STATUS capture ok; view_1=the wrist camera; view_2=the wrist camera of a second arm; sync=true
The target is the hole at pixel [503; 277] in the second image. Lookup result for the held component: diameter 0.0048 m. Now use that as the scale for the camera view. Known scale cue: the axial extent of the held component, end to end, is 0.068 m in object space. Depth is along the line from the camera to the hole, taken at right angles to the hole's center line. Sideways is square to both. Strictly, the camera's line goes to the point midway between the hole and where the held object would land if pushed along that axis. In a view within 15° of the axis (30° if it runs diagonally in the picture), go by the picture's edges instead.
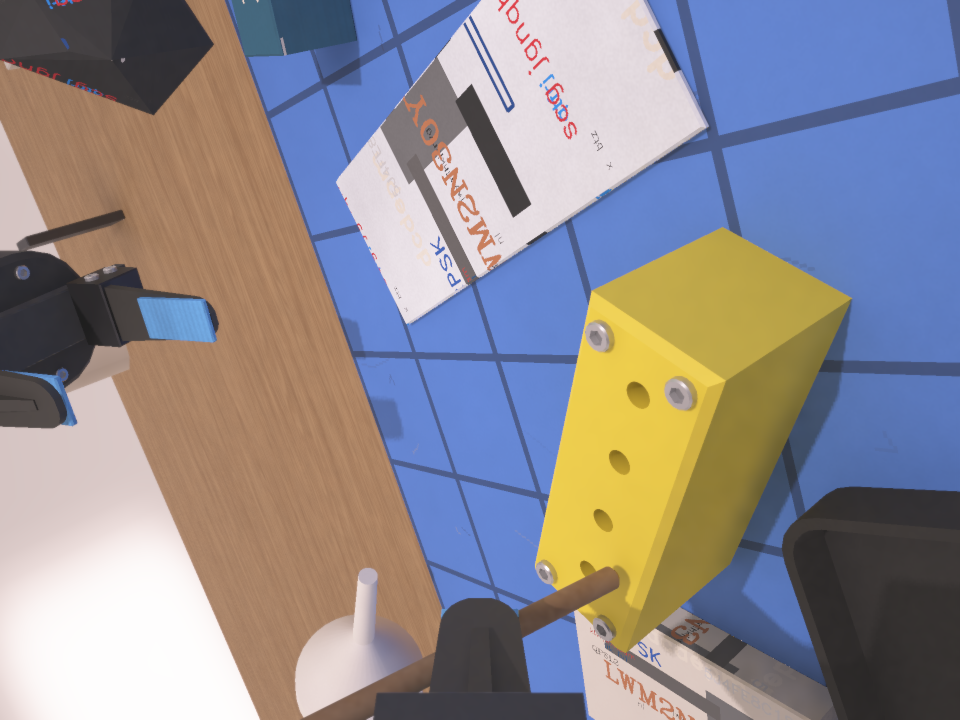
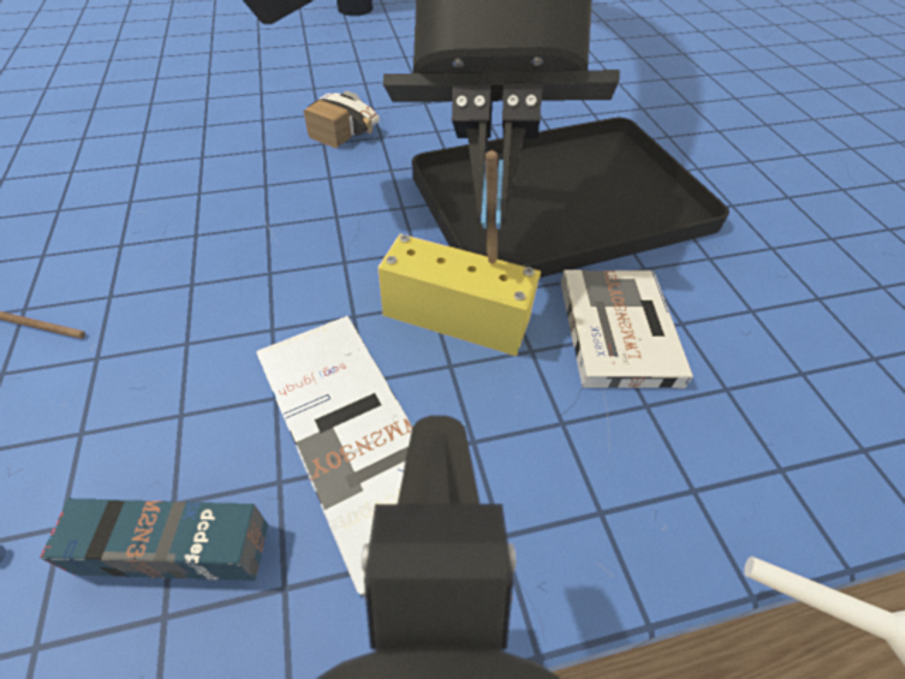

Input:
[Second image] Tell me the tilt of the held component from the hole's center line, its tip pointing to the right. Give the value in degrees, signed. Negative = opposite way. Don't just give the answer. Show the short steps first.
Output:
Tip at [492, 261]
50 mm back along its center line: [491, 187]
If it were straight, that would be at [502, 179]
The difference has a component of 9.9 px to the left
At about 2.24 px/mm, that's 9.9 / 2.24 = 4.4 mm
Its tail end leans asin(4.4 / 50) = 5° that way, so its tip points to the right
Answer: 5

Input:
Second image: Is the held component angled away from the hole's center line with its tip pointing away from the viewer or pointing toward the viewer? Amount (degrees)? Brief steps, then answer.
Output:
Tip at [492, 261]
50 mm back along its center line: [491, 187]
If it were straight, that would be at [502, 179]
The difference has a component of 8.0 px toward the viewer
At about 1.34 px/mm, that's 8.0 / 1.34 = 6.0 mm
Its tail end leans asin(6.0 / 50) = 7° that way, so its tip points away from the viewer
Answer: 7° away

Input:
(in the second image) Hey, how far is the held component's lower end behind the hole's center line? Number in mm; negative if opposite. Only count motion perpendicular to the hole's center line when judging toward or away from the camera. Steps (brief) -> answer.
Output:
The second image: tip at [492, 261], hole at [503, 277]
The first image: tip at [614, 576], hole at [588, 571]
Let g be the gap along the axis, d the offset away from the second image's camera, and s the offset to the right in the second image
s ≈ -7.1 mm
In the second image it looks 7.7 mm out along the axis: 0.71 g + 0.7 d + 0.01 s = 7.7
In the first image it looks -3.6 mm out along the axis: 0.85 g - 0.28 d + 0.44 s = -3.6
Solving: g = 2.3 mm, d = 8.7 mm
Answer: 8.7
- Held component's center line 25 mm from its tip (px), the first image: [514, 627]
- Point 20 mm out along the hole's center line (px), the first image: [520, 622]
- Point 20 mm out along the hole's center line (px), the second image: [508, 248]
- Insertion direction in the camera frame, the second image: [-0.02, 0.63, 0.78]
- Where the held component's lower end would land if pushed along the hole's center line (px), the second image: [491, 264]
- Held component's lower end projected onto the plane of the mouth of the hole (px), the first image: [621, 570]

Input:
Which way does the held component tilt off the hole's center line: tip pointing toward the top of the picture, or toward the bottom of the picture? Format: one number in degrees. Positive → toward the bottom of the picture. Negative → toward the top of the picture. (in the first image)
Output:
9

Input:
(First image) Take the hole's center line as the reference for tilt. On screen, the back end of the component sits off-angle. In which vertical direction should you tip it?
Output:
Down
